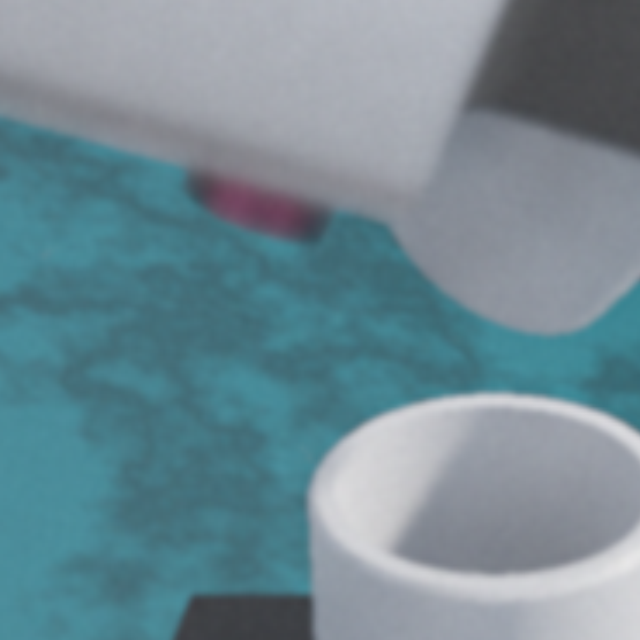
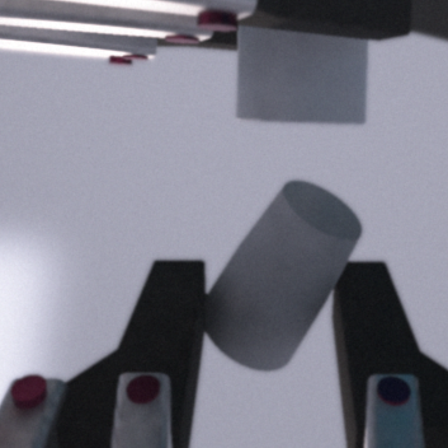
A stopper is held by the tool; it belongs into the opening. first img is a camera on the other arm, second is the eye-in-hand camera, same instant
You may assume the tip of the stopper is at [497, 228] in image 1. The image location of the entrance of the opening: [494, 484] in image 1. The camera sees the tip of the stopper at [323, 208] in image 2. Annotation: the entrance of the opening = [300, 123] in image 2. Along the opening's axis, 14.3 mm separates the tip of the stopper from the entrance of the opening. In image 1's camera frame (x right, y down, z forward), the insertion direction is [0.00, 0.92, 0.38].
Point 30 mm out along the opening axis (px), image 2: [294, 305]
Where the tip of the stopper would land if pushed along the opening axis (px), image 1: [496, 441]

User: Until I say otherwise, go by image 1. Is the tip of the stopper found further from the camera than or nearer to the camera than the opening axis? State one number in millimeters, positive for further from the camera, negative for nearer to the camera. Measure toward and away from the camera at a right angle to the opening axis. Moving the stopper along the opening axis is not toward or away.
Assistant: 4.8

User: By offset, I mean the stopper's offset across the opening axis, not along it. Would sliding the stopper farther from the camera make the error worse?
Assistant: Yes
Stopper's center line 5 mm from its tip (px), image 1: [541, 171]

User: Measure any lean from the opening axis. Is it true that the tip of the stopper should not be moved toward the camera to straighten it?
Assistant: No

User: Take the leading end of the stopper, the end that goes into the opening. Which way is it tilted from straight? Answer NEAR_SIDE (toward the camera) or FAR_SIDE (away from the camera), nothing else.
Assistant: FAR_SIDE

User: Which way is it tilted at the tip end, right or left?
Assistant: left
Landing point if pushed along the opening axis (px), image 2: [325, 124]
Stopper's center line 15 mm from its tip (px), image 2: [281, 274]

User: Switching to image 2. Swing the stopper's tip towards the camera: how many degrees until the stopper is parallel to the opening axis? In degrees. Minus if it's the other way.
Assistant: -22
